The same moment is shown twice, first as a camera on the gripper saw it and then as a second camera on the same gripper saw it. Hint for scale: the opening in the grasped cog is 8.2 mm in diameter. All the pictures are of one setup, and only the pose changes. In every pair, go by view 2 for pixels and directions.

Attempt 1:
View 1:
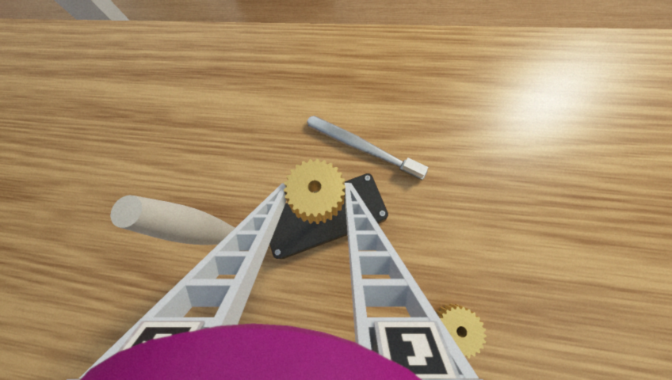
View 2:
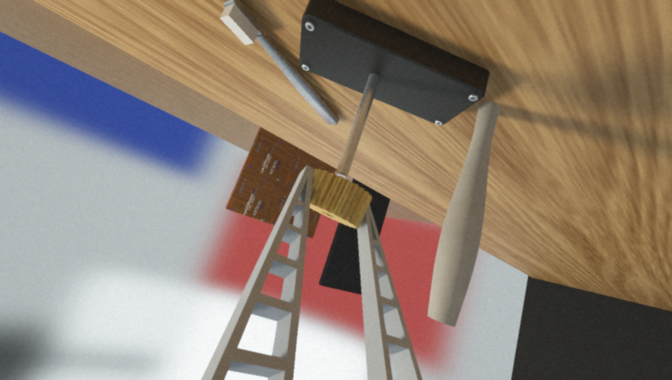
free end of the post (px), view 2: (341, 175)
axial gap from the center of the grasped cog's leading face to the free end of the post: 5.9 mm

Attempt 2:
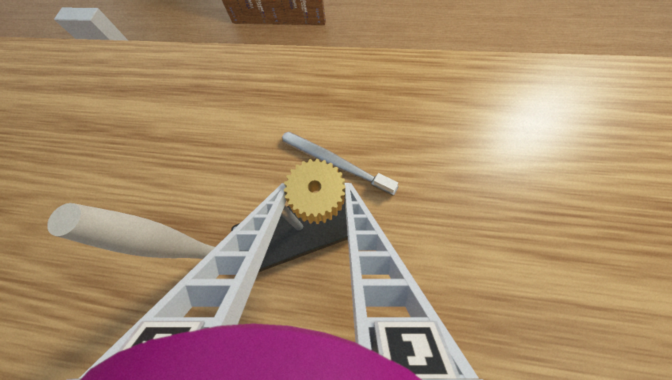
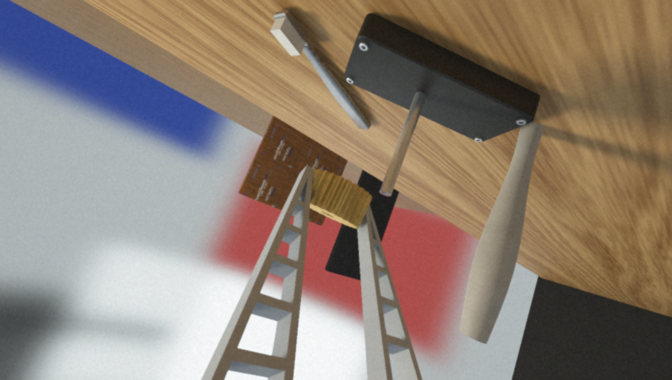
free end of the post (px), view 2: (384, 194)
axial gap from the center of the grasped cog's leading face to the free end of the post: 5.6 mm
